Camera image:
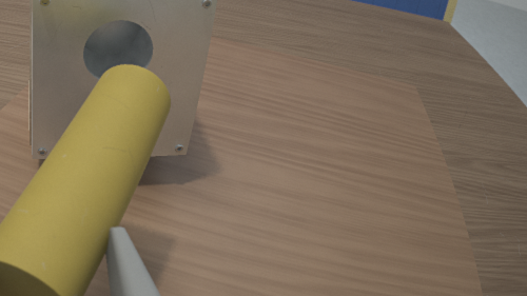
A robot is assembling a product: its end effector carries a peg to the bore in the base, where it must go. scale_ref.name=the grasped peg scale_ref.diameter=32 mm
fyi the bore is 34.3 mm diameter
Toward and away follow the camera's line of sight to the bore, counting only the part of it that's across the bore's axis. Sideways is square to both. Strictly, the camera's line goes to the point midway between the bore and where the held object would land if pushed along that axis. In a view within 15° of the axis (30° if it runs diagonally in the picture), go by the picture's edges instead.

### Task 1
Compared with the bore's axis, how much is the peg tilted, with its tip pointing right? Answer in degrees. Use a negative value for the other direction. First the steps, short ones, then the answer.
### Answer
Tip at (133, 97)
50 mm back along its center line: (87, 181)
If it were straight, that would be at (161, 179)
The difference has a component of 72.0 px left
At about 3.02 px/mm, that's 72.0 / 3.02 = 23.8 mm
Its tail end leans asin(23.8 / 50) = 28° that way, so its tip points right
Answer: 28

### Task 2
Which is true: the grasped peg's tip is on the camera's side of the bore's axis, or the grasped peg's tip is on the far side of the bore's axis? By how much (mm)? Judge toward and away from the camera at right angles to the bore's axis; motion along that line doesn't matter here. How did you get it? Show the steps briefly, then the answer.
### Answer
Tip at (133, 97), bore at (118, 52)
Gap along the axis ≈ 37.4 mm
Pushed straight in, it lands at (118, 55)
Its miss has a component of 2.3 px away from the camera
Scale that way ≈ 1.81 px/mm
Offset = 2.3 / 1.81 = 1.3 mm
Answer: Far side, 1.3 mm

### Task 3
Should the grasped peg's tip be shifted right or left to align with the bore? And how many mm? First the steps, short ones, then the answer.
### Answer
Tip at (133, 97), bore at (118, 52)
Gap along the axis ≈ 37.4 mm
Pushed straight in, it lands at (118, 55)
Its miss has a component of 1.2 px left
Scale that way ≈ 2.07 px/mm
Offset = 1.2 / 2.07 = 0.6 mm
Answer: Right, 0.6 mm
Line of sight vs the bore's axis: 29 degrees
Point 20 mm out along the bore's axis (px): (126, 73)
